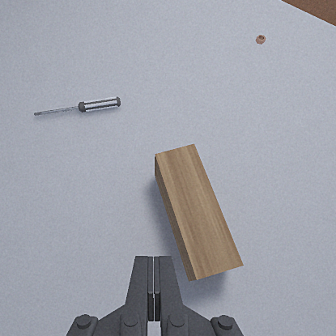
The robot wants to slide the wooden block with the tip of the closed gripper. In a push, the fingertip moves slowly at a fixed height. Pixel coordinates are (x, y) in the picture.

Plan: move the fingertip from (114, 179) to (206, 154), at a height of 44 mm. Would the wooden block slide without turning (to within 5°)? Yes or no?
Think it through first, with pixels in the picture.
In the picture, it goes mostly right.
The center of mass is at (191, 212).
The push's line passes above the center of mass.
Pushing right, above the center of mass, turns it clockwise.
Answer: No
